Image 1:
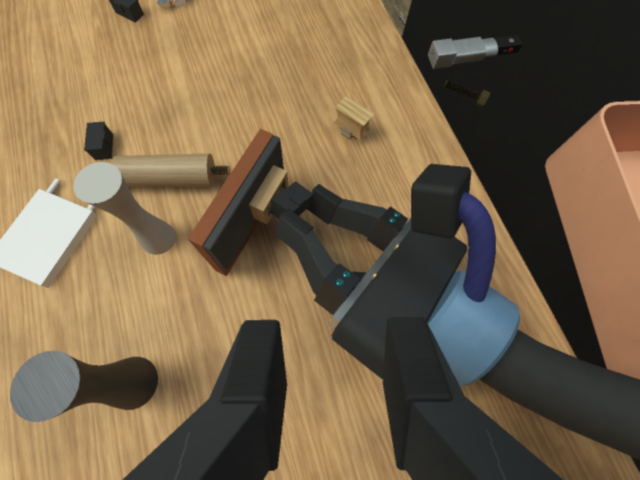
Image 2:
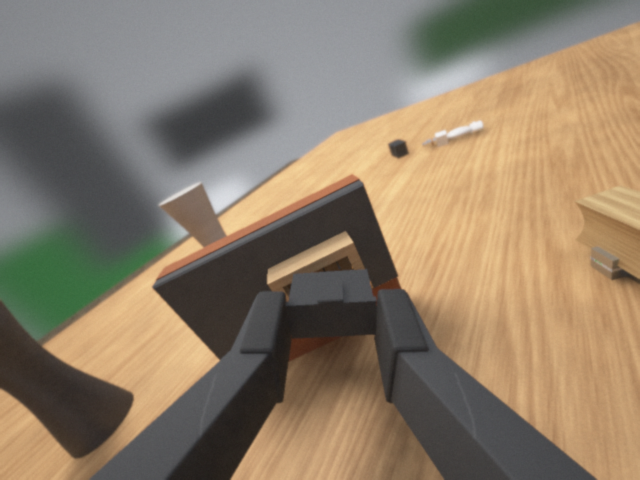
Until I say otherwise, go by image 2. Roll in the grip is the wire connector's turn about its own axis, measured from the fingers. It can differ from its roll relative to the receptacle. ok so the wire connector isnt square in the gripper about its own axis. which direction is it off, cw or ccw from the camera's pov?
ccw
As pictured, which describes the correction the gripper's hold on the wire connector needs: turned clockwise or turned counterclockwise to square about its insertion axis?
It needs to be turned clockwise.
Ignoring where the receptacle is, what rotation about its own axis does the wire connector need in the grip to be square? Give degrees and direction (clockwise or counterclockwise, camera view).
3° clockwise
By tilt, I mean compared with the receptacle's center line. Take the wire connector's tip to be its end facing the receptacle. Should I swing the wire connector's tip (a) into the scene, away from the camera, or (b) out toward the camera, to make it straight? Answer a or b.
a
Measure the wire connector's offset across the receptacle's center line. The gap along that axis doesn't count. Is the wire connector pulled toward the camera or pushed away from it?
pulled
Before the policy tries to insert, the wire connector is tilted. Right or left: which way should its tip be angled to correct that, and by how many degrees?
Left, 12 degrees
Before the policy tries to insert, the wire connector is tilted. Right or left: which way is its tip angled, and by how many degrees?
Right, 12 degrees
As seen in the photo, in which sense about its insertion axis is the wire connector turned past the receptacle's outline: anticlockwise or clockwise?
clockwise
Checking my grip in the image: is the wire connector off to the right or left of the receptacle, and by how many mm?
Right, 3.1 mm
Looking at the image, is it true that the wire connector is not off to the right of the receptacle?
No
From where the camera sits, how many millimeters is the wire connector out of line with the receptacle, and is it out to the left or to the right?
3.1 mm, to the right
